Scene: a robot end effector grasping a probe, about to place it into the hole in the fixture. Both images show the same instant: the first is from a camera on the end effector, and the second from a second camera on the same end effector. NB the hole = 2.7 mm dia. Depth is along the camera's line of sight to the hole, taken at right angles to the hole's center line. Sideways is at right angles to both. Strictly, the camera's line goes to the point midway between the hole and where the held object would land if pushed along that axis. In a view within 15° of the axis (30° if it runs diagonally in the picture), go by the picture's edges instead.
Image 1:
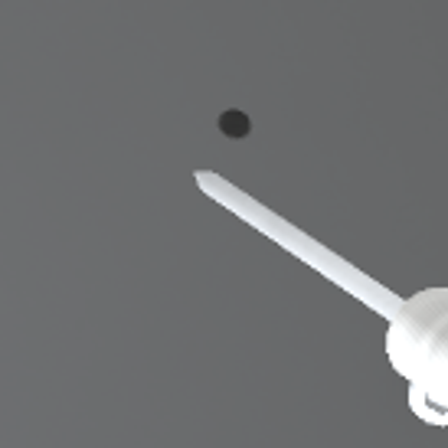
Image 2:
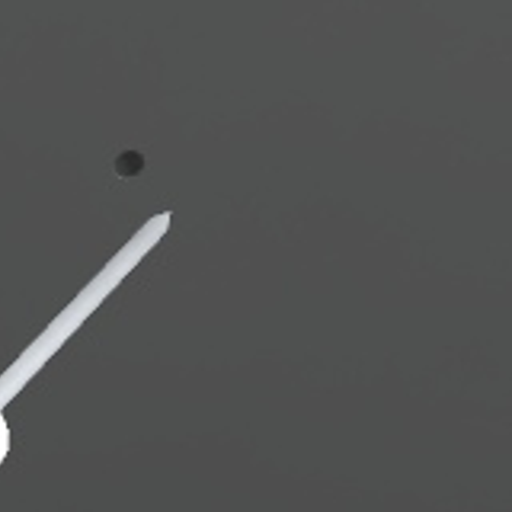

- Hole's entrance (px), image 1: (235, 124)
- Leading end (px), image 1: (196, 173)
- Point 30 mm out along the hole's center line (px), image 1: (173, 283)
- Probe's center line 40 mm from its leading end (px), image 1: (424, 329)
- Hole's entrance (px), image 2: (128, 165)
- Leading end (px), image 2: (169, 213)
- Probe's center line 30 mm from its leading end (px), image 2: (27, 364)
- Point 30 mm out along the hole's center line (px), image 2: (201, 320)
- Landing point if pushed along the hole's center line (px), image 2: (146, 165)
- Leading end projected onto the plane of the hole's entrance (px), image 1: (215, 124)
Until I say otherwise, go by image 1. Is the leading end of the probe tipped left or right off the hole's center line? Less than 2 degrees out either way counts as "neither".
Left
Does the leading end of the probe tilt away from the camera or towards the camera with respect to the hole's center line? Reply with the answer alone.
Away
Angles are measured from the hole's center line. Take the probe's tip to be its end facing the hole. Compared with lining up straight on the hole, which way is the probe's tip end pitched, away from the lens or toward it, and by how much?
Away from the lens, 21°
